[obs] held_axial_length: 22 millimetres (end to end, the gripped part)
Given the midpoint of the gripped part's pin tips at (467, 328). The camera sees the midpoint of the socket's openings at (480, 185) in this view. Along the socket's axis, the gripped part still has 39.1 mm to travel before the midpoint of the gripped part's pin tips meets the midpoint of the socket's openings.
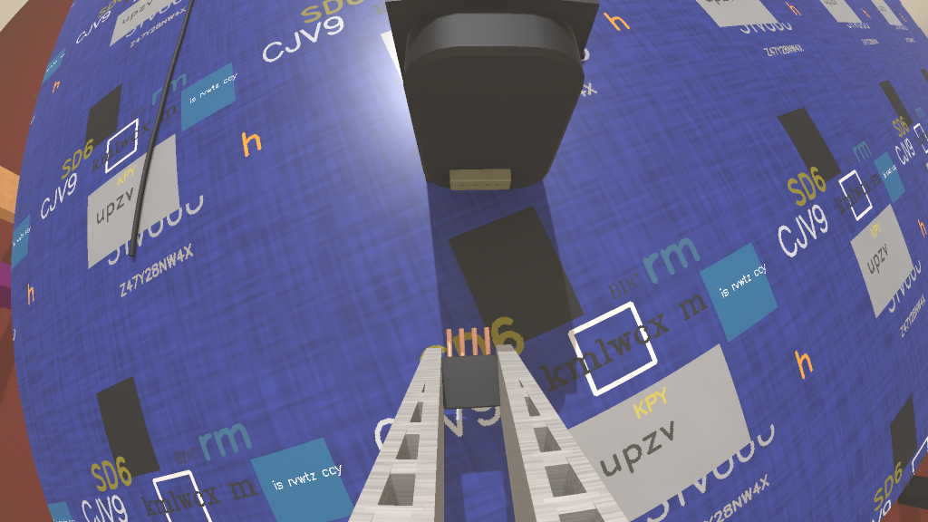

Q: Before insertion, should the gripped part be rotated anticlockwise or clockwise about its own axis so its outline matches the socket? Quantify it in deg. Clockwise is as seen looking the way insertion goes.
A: 1° anticlockwise

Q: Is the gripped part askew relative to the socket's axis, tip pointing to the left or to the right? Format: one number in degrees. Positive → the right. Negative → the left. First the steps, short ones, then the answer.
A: Tip at (467, 328)
20 mm back along its center line: (471, 400)
If it were straight, that would be at (468, 400)
The difference has a component of 2.9 px to the right
At about 3.68 px/mm, that's 2.9 / 3.68 = 0.8 mm
Its tail end leans asin(0.8 / 20) = 2° that way, so its tip points to the left
Answer: -2

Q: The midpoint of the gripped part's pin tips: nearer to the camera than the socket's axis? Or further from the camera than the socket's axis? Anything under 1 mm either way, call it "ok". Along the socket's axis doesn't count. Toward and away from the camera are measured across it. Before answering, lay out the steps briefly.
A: Tip at (467, 328), socket at (480, 185)
Gap along the axis ≈ 39.1 mm
Pushed straight in, it lands at (465, 197)
Its miss has a component of 11.3 px further from the camera
Scale that way ≈ 1.38 px/mm
Offset = 11.3 / 1.38 = 8.2 mm
Answer: further

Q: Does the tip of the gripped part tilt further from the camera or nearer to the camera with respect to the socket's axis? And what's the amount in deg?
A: 8° further
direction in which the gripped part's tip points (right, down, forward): [-0.05, -0.93, 0.36]
